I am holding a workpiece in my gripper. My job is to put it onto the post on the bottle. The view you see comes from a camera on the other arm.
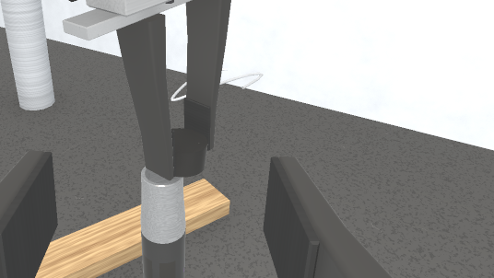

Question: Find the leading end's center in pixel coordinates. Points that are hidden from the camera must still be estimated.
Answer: (180, 163)

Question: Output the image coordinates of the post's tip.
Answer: (162, 172)

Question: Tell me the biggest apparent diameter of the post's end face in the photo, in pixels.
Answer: 41 px

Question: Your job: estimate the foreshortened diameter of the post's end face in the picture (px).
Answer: 25 px

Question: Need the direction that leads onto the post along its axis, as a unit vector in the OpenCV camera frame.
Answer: [0.01, 0.87, 0.49]

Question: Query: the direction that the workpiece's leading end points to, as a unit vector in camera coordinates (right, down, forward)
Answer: [-0.06, 0.89, 0.45]

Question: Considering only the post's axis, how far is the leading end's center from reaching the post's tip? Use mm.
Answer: 7.5 mm

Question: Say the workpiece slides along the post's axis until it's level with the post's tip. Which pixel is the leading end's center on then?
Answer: (180, 172)

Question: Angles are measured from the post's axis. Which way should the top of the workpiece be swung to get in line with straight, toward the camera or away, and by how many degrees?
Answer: Toward the camera, 3°

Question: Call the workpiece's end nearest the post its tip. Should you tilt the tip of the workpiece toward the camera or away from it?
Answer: away

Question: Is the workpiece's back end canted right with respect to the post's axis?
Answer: yes
